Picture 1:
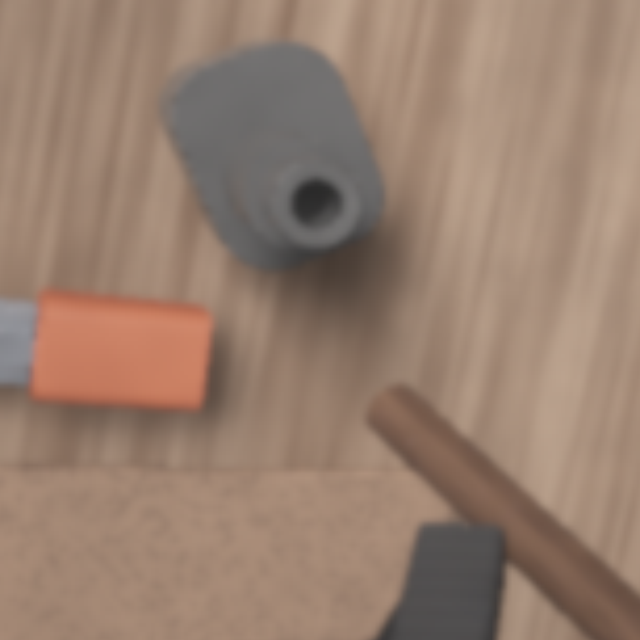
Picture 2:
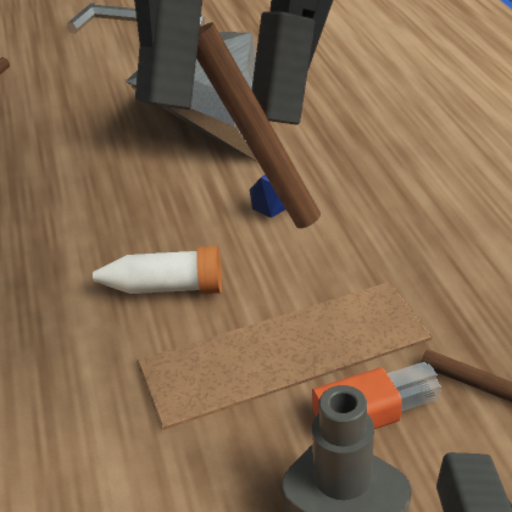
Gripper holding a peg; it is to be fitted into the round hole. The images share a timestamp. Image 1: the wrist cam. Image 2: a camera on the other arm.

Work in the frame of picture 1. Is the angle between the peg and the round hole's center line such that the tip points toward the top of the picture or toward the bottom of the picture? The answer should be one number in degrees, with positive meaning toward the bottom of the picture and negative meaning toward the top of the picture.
-19

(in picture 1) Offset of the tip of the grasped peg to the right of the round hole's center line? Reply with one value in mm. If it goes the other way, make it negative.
-2.4

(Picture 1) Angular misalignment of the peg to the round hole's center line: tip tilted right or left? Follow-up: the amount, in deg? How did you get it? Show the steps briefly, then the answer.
Tip at [391, 408]
30 mm back along its center line: [558, 564]
If it were straight, that would be at [474, 493]
The difference has a component of 91.6 px right
At about 10.38 px/mm, that's 91.6 / 10.38 = 8.8 mm
Its back end leans asin(8.8 / 30) = 17° that way, so its tip points left
Answer: Left, 17 degrees

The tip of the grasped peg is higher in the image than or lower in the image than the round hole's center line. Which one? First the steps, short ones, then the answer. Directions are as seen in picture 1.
Tip at [391, 408], round hole at [317, 204]
Gap along the axis ≈ 44.5 mm
Pushed straight in, it lands at [309, 326]
Its miss has a component of 120.7 px toward the bottom of the picture
Scale that way ≈ 7.28 px/mm
Offset = 120.7 / 7.28 = 16.6 mm
Answer: Lower
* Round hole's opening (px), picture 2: [342, 402]
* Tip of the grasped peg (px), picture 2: [308, 219]
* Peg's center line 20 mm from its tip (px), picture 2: [264, 143]
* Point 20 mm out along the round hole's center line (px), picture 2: [342, 345]
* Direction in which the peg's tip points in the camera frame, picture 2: [0.45, 0.70, 0.55]
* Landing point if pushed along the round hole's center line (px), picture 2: [313, 358]

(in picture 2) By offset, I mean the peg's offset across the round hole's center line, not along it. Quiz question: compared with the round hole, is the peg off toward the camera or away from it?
Away from it
